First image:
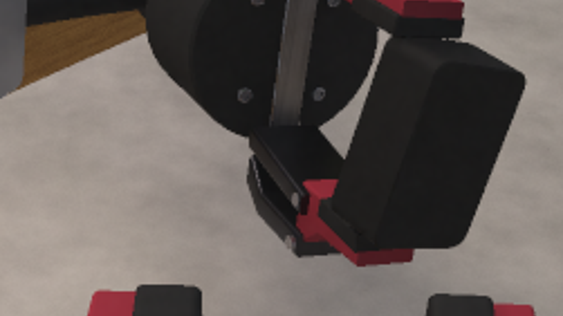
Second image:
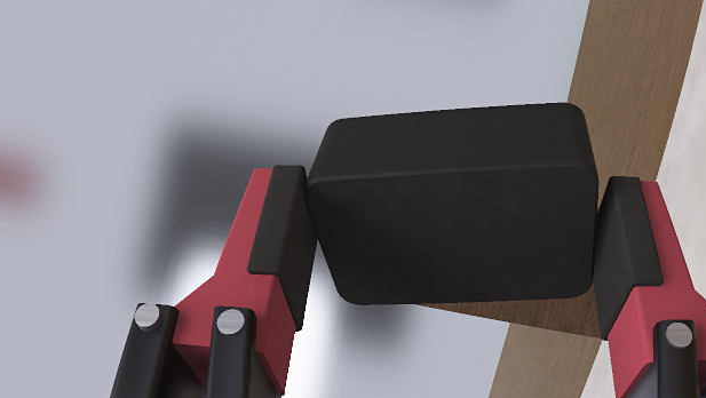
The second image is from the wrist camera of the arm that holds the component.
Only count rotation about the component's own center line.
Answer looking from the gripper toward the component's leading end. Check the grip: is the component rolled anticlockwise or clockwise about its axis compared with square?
Anticlockwise

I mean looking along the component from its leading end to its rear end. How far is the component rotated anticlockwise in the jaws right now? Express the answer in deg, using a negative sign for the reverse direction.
-9

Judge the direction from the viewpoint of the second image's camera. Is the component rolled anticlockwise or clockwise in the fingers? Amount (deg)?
Anticlockwise, 9°

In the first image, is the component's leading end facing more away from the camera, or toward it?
Toward
